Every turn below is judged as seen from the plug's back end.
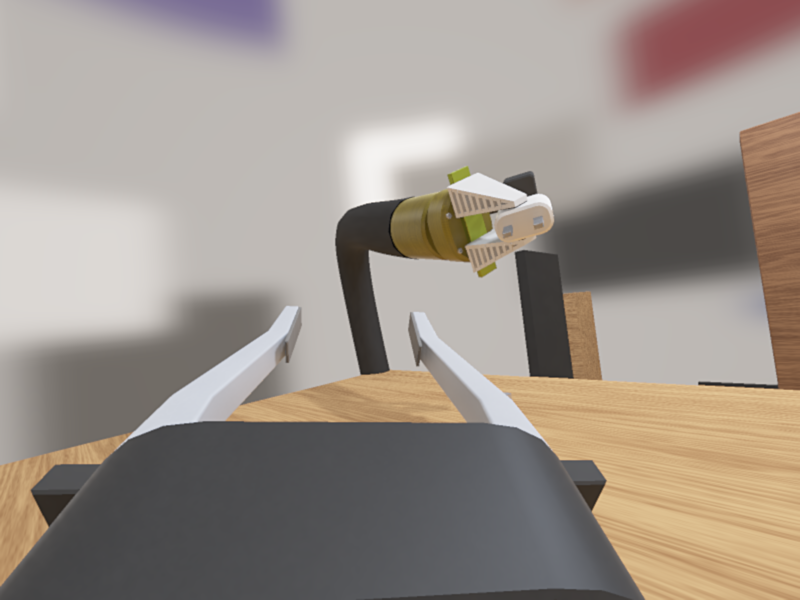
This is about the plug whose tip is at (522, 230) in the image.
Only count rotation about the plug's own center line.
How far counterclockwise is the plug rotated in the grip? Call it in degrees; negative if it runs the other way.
-1
